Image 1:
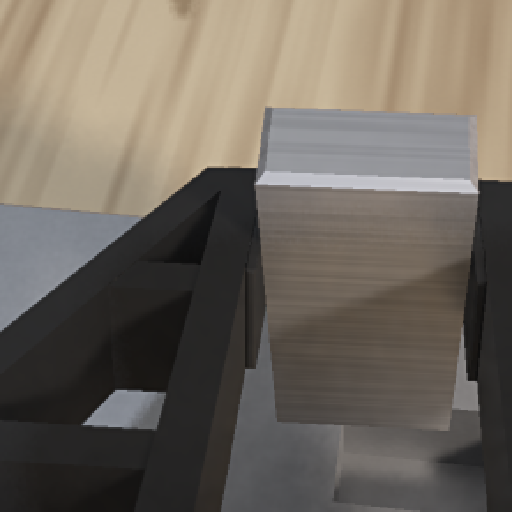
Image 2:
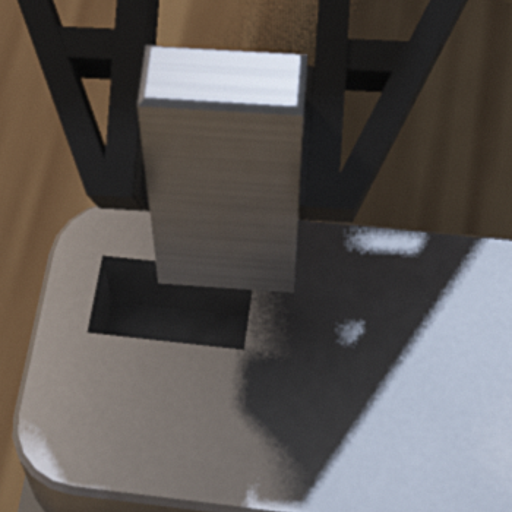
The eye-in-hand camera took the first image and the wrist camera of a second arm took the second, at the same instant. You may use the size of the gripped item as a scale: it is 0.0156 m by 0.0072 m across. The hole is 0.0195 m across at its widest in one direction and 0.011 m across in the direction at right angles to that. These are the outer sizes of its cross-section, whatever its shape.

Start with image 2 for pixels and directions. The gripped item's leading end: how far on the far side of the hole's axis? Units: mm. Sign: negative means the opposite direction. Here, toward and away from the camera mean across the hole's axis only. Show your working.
Image 2: tip at (228, 263), hole at (171, 301)
Image 1: tip at (364, 393), hole at (436, 458)
Let g be the gap along the axis, d the offset away from image 2's camera, and s the offset to the right in image 2
s ≈ 7.2 mm
In image 2 it looks 3.6 mm out along the axis: 0.47 g + 0.88 d - 0.04 s = 3.6
In image 1 it looks 4.4 mm out along the axis: 0.43 g - 0.86 d - 0.28 s = 4.4
Solving: g = 11.5 mm, d = -1.7 mm
=> -1.7
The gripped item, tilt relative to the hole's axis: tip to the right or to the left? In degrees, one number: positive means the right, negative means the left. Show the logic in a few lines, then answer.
Tip at (228, 263)
30 mm back along its center line: (224, 117)
If it were straight, that would be at (219, 116)
The difference has a component of 4.1 px to the right
At about 10.11 px/mm, that's 4.1 / 10.11 = 0.4 mm
Its back end leans asin(0.4 / 30) = 1° that way, so its tip points to the left
=> -1
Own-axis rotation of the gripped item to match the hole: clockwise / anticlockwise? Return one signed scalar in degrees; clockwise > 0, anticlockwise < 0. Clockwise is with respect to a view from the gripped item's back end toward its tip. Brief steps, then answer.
Across its tip, its midline runs from (167, 259) to (289, 267)
Matched to the hole, that would run from (167, 256) to (289, 270)
So it's rolled about 3° anticlockwise
=> 3
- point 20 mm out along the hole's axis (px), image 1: (450, 356)
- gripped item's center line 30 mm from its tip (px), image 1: (367, 200)
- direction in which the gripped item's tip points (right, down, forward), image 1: [0.01, 0.70, 0.72]
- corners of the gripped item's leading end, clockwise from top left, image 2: (170, 237), (291, 245), (288, 289), (164, 281)
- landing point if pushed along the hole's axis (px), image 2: (231, 308)
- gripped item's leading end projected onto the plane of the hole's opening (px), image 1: (361, 449)
